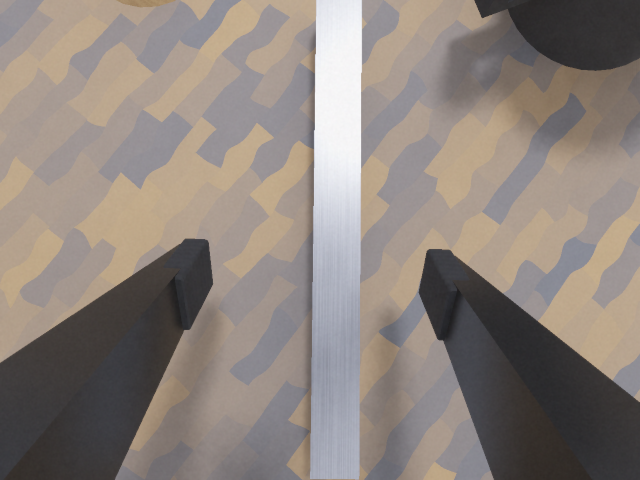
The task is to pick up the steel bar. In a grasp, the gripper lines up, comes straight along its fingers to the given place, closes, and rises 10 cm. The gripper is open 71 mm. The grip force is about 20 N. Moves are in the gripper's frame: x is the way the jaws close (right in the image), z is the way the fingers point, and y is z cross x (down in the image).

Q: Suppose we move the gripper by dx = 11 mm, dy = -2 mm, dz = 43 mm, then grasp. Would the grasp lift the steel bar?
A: Yes.
